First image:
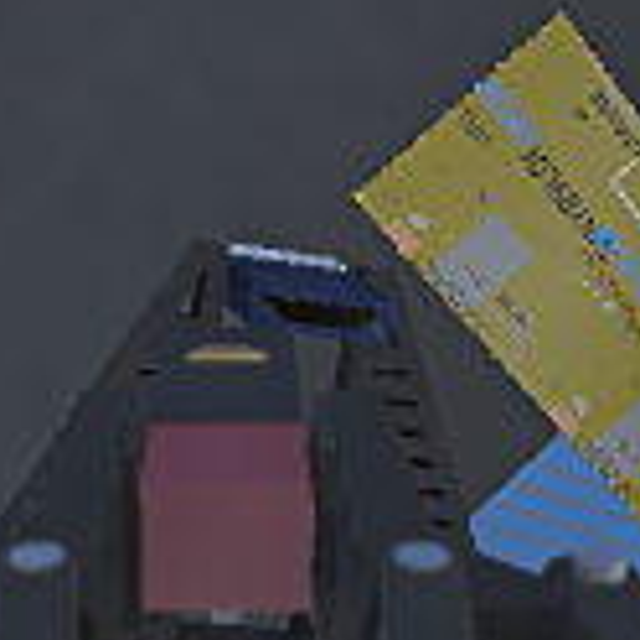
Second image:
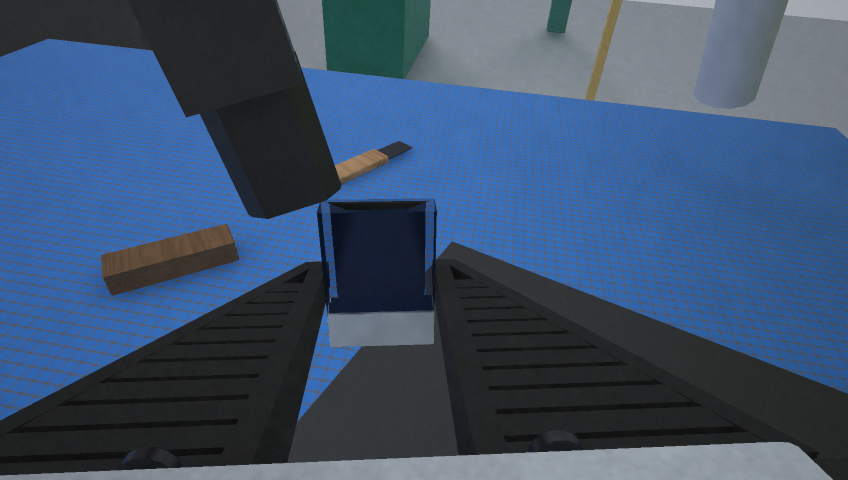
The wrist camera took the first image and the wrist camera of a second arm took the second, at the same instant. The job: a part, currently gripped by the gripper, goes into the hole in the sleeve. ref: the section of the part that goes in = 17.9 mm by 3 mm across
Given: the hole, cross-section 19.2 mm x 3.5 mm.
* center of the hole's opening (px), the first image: (322, 315)
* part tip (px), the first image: (226, 336)
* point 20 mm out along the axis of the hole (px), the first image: (364, 350)
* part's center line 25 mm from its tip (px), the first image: (226, 396)
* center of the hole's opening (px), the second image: (377, 205)
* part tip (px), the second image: (297, 206)
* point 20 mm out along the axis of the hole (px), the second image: (373, 102)
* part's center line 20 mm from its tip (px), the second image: (253, 101)
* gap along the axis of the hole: 2.1 mm
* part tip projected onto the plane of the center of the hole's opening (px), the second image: (298, 216)
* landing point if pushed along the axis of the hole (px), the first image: (223, 332)
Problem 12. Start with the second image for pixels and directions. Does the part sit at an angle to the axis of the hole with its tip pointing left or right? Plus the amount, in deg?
13 degrees right
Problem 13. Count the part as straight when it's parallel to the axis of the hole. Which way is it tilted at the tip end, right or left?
right
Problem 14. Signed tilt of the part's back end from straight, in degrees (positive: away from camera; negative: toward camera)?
-4°
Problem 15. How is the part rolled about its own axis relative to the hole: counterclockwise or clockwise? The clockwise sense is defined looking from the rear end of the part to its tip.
counterclockwise
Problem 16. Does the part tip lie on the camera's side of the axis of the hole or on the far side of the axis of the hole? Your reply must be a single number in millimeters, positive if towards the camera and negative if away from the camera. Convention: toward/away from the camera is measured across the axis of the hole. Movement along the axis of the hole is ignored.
2.7
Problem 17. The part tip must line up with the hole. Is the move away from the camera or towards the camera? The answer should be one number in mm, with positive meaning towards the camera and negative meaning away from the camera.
-2.7
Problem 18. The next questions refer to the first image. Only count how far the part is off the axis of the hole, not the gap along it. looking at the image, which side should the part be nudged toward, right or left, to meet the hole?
right
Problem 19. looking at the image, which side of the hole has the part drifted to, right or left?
left
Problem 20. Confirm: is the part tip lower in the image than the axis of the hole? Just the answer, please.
yes
